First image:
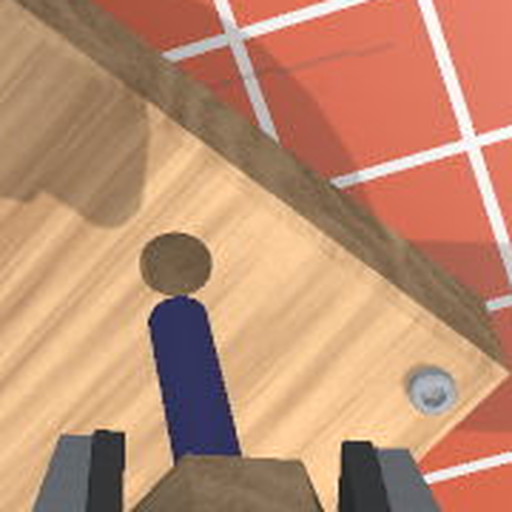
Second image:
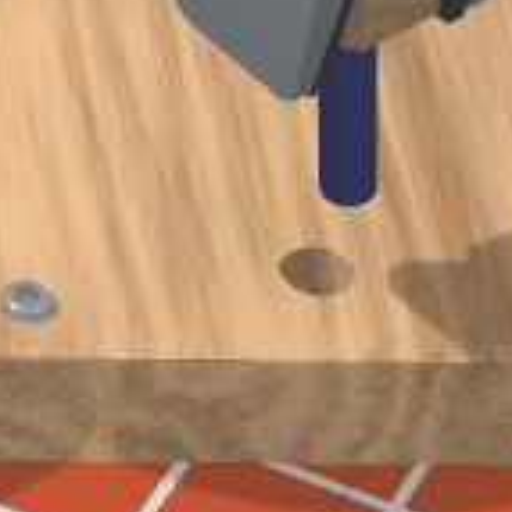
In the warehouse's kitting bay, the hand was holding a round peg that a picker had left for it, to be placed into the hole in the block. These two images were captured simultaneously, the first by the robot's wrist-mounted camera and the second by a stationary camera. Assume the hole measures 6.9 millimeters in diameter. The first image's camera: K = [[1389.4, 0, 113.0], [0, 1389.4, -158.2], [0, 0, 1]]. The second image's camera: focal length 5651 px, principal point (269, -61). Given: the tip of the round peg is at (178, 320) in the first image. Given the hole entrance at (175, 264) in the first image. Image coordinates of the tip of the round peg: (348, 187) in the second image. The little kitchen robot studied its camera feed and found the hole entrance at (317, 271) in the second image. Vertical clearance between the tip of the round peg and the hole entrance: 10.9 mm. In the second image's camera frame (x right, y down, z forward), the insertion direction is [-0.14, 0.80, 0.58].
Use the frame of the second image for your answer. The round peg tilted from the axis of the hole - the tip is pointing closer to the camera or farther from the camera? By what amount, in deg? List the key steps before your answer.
If it were straight, the round peg would be seen about 52° from end-on
It's seen about 49° from end-on
Its rear end leans 52 - 49 = 3° closer to the camera, so its tip points farther from the camera
Answer: 3 degrees farther
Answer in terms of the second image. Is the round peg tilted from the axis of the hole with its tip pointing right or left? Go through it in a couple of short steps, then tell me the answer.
Tip at (348, 187)
10 mm back along its center line: (348, 101)
If it were straight, that would be at (365, 99)
The difference has a component of 16.3 px left
At about 11.48 px/mm, that's 16.3 / 11.48 = 1.4 mm
Its rear end leans asin(1.4 / 10) = 8° that way, so its tip points right
Answer: right
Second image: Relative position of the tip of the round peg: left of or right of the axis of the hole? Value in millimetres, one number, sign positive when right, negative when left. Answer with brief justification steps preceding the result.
Tip at (348, 187), hole at (317, 271)
Gap along the axis ≈ 10.9 mm
Pushed straight in, it lands at (330, 281)
Its miss has a component of 14.4 px right
Scale that way ≈ 11.19 px/mm
Offset = 14.4 / 11.19 = 1.3 mm
Answer: 1.3
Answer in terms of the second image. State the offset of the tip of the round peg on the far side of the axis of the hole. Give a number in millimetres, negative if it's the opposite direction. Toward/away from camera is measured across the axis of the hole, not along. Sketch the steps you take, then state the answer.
The second image: tip at (348, 187), hole at (317, 271)
The first image: tip at (178, 320), hole at (175, 264)
Let g be the gap along the axis, d the offset away from the second image's camera, and s the offset to the right in the second image
s ≈ 1.3 mm
In the second image it looks 7.8 mm out along the axis: 0.78 g + 0.63 d = 7.8
In the first image it looks 0.2 mm across the axis (right is positive): -0.83 d - 0.56 s = 0.2
Solving: g = 10.9 mm, d = -1.1 mm
Answer: -1.1
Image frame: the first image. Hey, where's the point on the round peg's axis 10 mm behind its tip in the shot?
(196, 406)
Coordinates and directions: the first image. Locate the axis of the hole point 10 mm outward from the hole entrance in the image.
(176, 330)
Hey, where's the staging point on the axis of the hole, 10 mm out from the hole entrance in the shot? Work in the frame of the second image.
(334, 185)
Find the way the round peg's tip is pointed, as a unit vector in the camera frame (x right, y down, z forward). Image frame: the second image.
[0.01, 0.78, 0.63]
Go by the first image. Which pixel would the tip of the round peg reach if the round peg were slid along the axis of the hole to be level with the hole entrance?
(177, 248)
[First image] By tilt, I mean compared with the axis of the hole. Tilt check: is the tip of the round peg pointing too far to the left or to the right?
left
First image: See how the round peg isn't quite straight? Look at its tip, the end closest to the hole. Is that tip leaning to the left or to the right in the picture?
Left
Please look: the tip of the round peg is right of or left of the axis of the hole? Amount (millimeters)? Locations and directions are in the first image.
0.2 mm right
